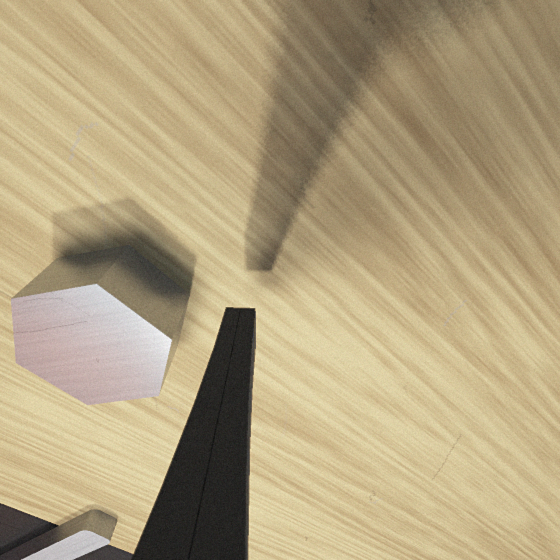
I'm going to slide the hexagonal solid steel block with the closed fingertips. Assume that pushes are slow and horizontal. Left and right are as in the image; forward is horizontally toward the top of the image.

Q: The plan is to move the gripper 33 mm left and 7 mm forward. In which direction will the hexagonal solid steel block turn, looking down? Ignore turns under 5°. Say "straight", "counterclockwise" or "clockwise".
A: counterclockwise
